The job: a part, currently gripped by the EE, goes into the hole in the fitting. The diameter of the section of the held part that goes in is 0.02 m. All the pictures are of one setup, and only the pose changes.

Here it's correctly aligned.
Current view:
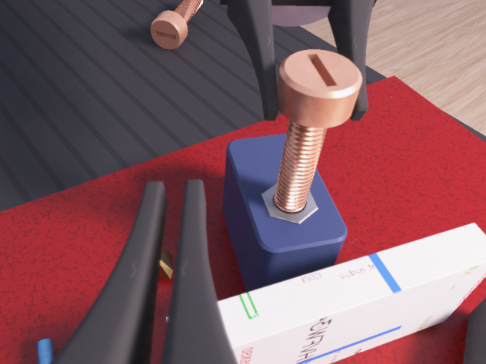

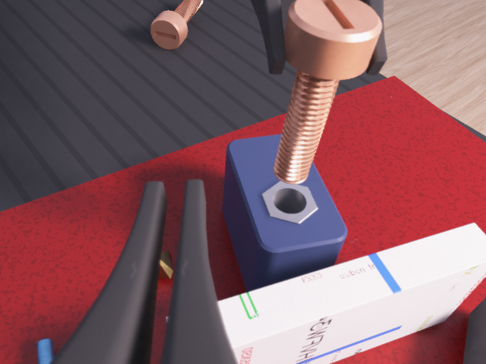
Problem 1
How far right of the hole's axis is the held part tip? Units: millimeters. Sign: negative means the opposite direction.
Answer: -3.4
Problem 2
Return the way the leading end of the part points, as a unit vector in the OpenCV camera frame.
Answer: [-0.08, 0.66, 0.75]
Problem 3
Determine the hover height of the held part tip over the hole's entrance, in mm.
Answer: 30.0 mm

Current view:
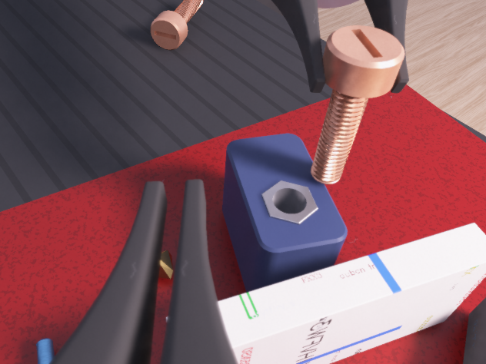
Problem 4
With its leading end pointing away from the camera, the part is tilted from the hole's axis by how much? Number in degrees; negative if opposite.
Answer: 0
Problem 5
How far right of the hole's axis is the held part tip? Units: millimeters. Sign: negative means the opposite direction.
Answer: 16.9
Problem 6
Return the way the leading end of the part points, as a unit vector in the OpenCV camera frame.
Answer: [-0.04, 0.66, 0.75]
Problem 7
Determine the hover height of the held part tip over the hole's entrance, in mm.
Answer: 1.4 mm

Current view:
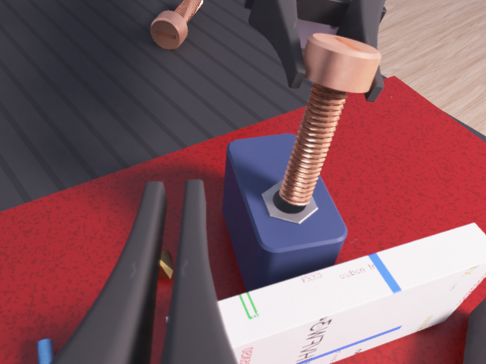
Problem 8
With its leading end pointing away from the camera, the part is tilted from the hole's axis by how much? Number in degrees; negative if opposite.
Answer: -20
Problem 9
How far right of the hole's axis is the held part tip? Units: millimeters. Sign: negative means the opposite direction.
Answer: 2.1
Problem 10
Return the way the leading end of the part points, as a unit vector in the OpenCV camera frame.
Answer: [-0.20, 0.84, 0.50]
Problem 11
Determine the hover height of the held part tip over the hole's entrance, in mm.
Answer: 3.2 mm

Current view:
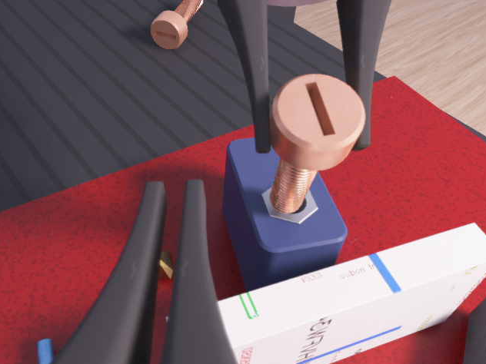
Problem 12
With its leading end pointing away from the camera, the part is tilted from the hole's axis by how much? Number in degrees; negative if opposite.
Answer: 17
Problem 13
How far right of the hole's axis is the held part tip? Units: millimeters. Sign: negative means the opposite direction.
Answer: -2.7
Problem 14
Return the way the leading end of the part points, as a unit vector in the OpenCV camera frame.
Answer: [-0.02, 0.41, 0.91]
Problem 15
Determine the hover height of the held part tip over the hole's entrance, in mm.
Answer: 7.2 mm

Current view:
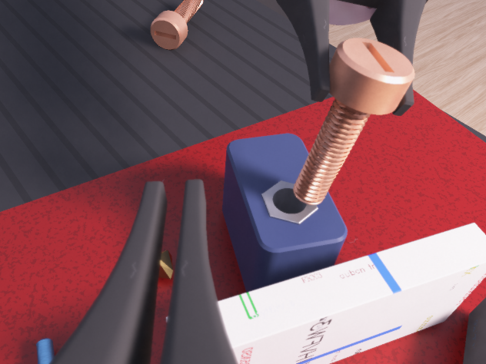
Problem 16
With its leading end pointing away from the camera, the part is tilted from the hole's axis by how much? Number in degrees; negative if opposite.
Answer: -6
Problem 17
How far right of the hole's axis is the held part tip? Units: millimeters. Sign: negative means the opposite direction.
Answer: 9.6
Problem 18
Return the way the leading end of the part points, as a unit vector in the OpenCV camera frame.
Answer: [-0.21, 0.68, 0.70]
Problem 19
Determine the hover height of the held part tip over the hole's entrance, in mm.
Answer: 5.3 mm

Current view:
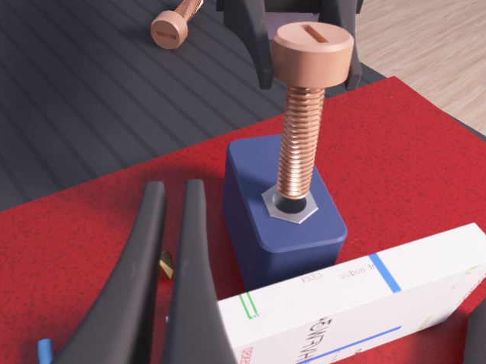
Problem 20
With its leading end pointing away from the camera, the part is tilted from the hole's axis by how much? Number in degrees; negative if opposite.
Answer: -10
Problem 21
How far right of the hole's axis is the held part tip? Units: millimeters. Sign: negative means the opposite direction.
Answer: 0.1
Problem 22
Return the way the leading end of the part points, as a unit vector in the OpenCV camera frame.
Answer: [-0.01, 0.79, 0.61]
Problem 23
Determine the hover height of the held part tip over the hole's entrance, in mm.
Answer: 9.8 mm

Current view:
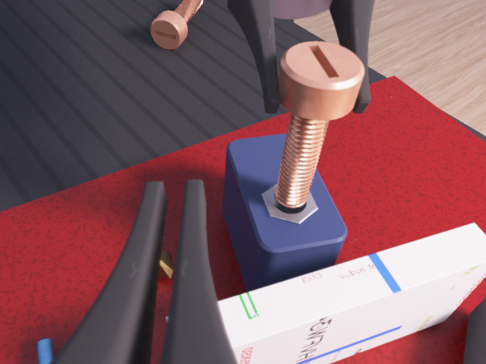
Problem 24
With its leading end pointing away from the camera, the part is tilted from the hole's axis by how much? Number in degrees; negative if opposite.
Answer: 0
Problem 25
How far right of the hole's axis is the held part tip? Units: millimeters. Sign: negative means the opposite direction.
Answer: 0.1
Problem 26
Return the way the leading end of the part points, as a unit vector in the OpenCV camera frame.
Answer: [-0.04, 0.66, 0.75]
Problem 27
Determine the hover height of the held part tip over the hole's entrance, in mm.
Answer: 4.3 mm
